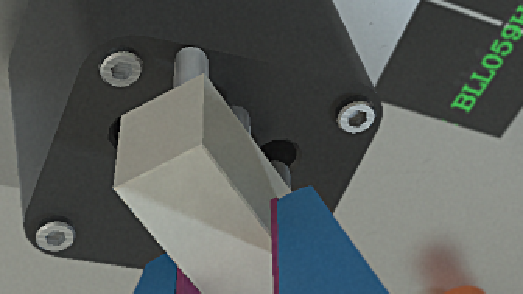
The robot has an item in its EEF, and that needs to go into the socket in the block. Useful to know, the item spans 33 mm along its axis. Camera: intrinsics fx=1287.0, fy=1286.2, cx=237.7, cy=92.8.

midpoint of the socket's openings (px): [207, 146]
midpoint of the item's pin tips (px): [233, 118]
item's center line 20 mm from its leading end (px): [235, 201]
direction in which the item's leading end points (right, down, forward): [-0.01, -0.55, 0.83]
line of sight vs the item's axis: 35 degrees
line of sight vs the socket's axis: 40 degrees
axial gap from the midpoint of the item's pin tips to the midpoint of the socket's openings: 3.5 mm
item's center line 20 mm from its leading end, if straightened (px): [262, 205]

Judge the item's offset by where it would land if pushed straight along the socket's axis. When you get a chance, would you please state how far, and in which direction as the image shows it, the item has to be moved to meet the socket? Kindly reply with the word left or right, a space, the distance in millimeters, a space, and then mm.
left 5.1 mm

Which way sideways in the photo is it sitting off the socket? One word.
right

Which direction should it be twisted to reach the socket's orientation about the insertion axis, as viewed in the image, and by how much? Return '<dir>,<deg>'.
counterclockwise,38

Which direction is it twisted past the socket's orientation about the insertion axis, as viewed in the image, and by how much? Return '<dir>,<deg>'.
clockwise,38

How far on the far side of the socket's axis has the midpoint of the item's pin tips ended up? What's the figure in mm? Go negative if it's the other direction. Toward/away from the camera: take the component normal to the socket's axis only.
-6.6

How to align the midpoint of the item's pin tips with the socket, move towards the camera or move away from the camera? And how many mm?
6.6 mm away

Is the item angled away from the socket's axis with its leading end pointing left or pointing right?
right

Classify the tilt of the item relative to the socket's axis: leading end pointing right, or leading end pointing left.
right

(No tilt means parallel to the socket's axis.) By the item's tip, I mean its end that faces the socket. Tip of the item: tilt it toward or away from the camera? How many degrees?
Toward, 6°
